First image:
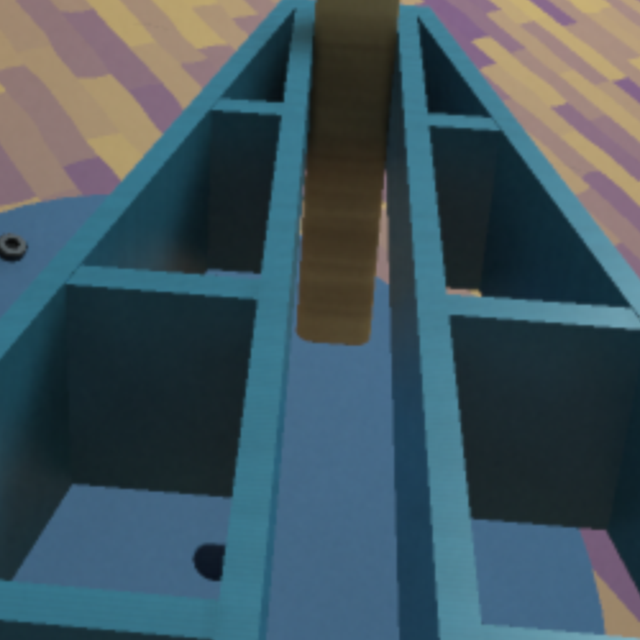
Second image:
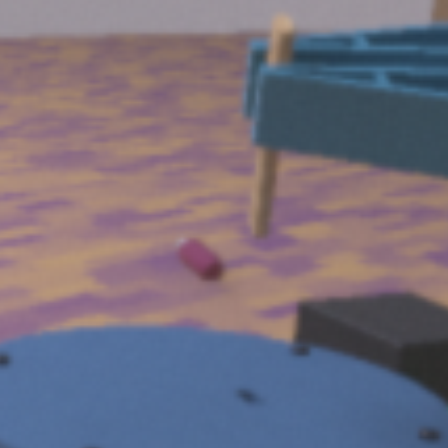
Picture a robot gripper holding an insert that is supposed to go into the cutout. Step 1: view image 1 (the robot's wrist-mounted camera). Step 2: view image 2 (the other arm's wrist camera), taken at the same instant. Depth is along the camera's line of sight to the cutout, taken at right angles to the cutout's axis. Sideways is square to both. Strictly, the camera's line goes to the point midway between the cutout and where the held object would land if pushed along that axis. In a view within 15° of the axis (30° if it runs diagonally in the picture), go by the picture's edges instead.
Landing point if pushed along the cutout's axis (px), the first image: (227, 539)
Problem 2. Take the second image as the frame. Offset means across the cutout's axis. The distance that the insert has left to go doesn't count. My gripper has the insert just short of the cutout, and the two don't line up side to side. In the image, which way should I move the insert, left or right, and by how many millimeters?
Right, 3 mm
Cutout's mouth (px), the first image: (230, 562)
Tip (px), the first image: (333, 335)
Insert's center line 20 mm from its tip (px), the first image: (343, 191)
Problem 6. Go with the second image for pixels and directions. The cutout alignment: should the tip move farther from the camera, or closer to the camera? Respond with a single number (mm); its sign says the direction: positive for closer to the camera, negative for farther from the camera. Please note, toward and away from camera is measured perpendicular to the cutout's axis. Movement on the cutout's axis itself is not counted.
-1
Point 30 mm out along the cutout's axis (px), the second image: (267, 267)
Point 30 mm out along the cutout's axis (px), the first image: (312, 407)
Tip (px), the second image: (258, 229)
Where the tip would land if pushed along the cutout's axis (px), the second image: (238, 397)
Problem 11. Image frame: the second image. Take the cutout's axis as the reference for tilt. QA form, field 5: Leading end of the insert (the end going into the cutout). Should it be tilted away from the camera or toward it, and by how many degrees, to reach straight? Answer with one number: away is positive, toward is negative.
-18°
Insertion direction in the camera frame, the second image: [-0.11, 0.94, 0.32]
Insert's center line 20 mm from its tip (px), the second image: (268, 147)
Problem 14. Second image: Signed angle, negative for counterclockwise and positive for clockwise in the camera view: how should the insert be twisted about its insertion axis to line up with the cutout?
-15°
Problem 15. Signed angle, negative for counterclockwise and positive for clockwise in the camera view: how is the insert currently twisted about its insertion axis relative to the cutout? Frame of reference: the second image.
15°
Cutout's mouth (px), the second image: (251, 397)
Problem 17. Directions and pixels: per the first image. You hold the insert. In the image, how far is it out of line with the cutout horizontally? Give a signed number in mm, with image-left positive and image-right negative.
+2 mm
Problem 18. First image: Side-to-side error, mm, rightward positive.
-2 mm
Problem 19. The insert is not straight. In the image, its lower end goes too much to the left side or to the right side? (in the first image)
right
